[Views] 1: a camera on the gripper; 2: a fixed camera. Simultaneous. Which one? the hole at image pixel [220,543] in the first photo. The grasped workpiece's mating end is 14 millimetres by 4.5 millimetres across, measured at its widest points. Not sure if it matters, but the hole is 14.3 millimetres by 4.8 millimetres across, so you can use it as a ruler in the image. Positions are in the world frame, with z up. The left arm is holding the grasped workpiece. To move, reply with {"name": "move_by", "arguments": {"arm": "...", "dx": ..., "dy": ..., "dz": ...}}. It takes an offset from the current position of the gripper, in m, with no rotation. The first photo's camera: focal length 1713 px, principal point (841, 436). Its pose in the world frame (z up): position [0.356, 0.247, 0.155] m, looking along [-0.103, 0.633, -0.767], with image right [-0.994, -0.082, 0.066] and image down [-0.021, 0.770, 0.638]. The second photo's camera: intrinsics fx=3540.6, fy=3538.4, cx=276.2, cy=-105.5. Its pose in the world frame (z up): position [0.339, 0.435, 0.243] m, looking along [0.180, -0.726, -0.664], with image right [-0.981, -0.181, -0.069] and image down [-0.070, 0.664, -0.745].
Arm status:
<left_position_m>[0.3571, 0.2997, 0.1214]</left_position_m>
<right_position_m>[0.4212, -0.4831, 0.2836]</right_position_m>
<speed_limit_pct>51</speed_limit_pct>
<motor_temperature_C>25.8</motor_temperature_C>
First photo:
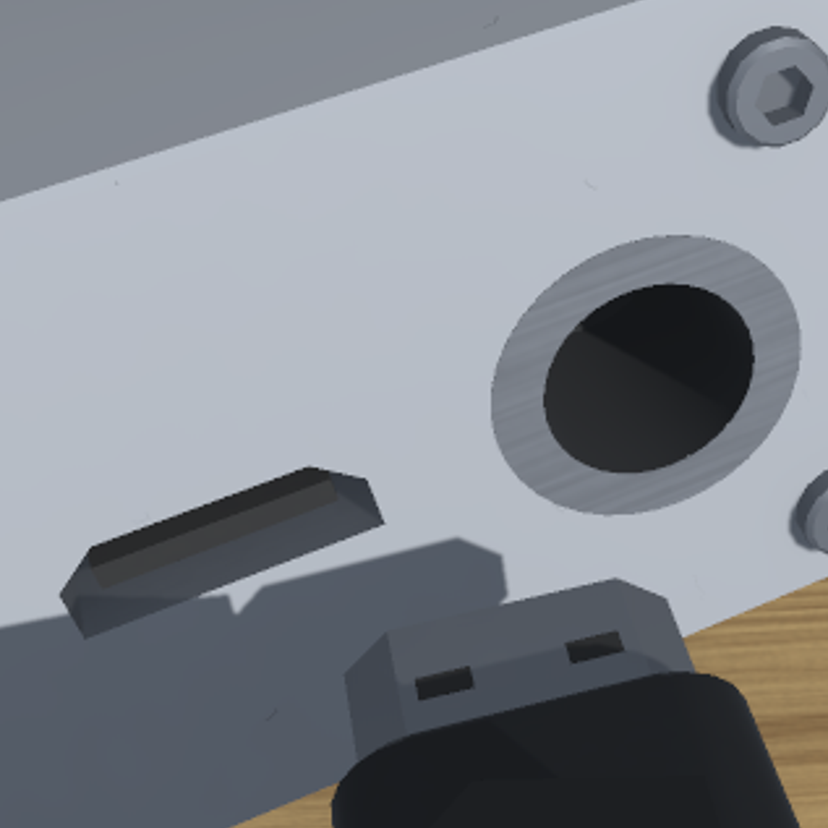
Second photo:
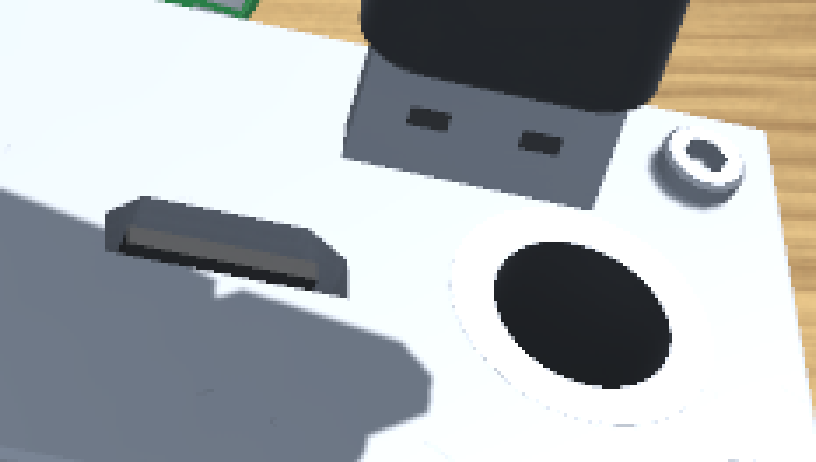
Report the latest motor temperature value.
25.8 C

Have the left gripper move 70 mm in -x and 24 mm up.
{"name": "move_by", "arguments": {"arm": "left", "dx": -0.0700, "dy": 0.0000, "dz": 0.0240}}
